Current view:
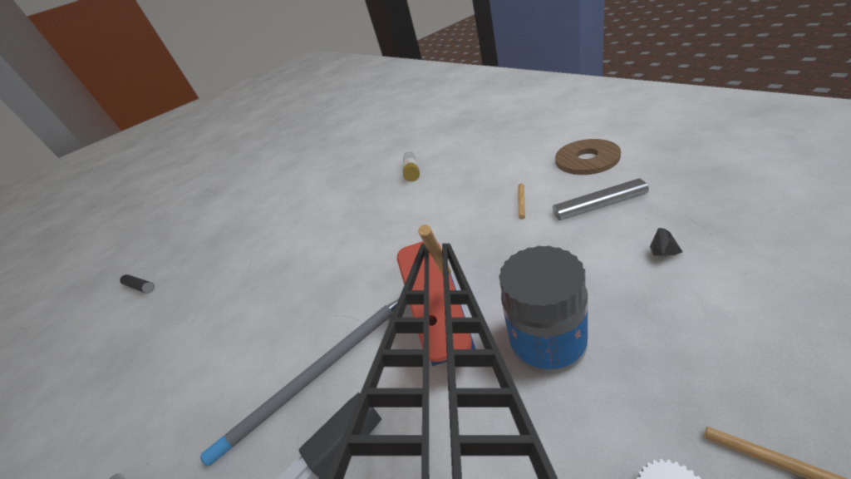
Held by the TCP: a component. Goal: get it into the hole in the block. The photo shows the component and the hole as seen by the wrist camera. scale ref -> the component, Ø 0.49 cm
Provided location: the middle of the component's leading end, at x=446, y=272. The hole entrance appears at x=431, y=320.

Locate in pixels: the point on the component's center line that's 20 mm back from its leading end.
x=437, y=254
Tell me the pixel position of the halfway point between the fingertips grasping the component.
x=435, y=247
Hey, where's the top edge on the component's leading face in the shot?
x=446, y=267
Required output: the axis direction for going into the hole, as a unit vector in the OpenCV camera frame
[0.12, 0.28, 0.95]
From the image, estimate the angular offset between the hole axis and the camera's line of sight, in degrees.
8
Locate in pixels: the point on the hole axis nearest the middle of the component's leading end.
x=428, y=317
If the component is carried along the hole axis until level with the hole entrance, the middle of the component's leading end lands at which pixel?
x=448, y=278
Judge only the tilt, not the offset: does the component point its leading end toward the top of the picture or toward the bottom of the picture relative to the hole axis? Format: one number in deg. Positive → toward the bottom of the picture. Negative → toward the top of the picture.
9
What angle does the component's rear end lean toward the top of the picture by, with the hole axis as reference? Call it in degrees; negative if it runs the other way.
9
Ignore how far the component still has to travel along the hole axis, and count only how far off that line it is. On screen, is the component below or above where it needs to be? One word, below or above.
above
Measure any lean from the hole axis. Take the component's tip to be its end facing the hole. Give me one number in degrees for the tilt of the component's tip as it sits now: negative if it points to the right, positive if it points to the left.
-7°
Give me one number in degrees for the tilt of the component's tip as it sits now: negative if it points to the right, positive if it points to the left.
-7°
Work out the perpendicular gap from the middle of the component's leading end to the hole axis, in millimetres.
22.6
